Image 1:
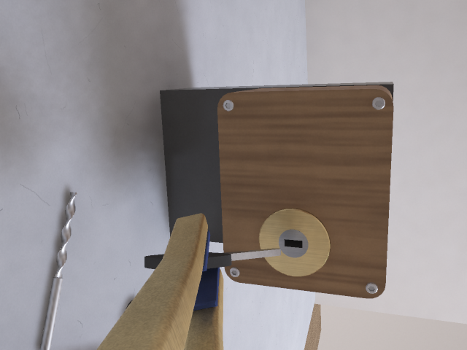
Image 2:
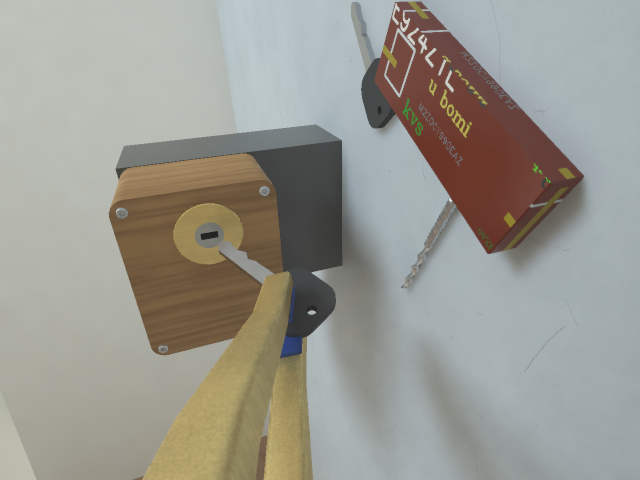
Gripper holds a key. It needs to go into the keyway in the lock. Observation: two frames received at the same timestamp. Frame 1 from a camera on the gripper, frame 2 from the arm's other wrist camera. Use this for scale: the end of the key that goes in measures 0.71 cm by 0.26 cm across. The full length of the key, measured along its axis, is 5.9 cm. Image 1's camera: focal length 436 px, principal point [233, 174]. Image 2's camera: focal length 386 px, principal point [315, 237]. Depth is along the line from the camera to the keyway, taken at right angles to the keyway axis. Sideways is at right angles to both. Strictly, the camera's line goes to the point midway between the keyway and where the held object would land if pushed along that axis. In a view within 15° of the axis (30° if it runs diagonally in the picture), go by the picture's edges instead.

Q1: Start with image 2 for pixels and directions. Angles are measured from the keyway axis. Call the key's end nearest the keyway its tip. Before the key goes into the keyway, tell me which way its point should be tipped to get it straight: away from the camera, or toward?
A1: Away

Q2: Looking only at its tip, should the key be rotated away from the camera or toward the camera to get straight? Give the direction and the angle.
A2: Away from the camera, 16°

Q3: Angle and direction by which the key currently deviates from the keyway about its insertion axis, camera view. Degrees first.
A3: 10° counterclockwise

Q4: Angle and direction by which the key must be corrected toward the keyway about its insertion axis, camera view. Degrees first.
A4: 10° clockwise

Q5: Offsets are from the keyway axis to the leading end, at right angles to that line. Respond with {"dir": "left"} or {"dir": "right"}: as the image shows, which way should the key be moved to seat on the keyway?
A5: {"dir": "left"}

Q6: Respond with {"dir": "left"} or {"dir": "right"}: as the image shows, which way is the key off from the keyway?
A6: {"dir": "right"}

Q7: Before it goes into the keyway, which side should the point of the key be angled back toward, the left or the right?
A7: It should be angled back toward the right.
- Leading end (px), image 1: [278, 251]
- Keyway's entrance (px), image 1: [293, 243]
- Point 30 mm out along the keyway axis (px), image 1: [277, 272]
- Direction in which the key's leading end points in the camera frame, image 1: [0.75, 0.05, 0.66]
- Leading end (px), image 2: [220, 243]
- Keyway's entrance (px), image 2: [209, 235]
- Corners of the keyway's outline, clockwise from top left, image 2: [200, 233], [217, 230], [218, 237], [201, 240]
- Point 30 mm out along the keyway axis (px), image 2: [216, 268]
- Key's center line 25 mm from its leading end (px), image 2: [259, 272]
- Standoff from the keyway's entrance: 10.1 mm
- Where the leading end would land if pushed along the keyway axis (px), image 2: [218, 233]
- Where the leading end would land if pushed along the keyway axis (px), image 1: [284, 242]
